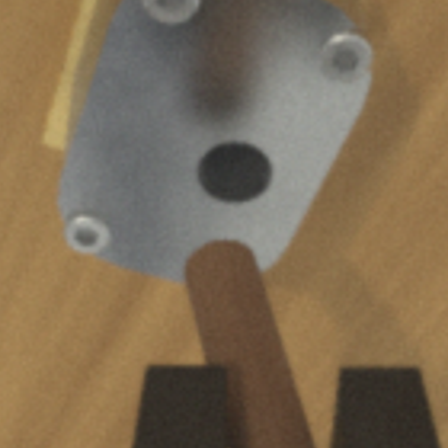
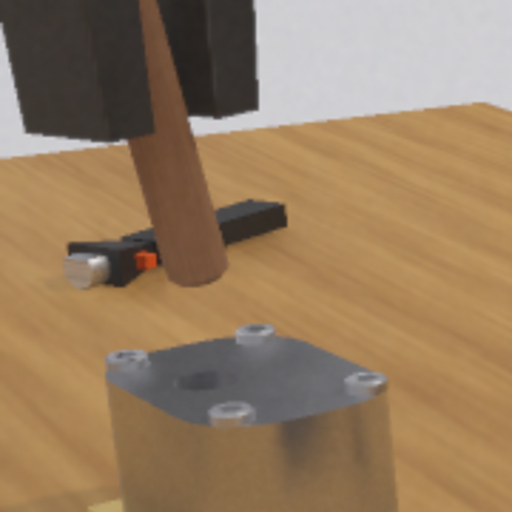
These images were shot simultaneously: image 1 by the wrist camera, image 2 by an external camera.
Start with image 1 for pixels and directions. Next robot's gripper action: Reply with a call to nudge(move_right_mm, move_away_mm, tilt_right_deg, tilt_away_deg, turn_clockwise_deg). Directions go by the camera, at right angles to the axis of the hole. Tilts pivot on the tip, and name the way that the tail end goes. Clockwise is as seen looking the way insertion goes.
nudge(2.2, -1.2, -11, 0, 0)
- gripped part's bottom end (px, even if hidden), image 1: (218, 261)
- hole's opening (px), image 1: (235, 173)
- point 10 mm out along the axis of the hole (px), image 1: (235, 223)
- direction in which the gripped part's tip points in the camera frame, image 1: [-0.21, -0.79, 0.58]
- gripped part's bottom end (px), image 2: (200, 278)
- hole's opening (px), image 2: (206, 380)
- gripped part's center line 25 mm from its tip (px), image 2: (157, 127)
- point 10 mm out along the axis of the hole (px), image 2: (199, 319)
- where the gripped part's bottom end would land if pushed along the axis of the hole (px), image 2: (211, 375)
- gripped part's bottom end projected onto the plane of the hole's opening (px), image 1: (218, 180)
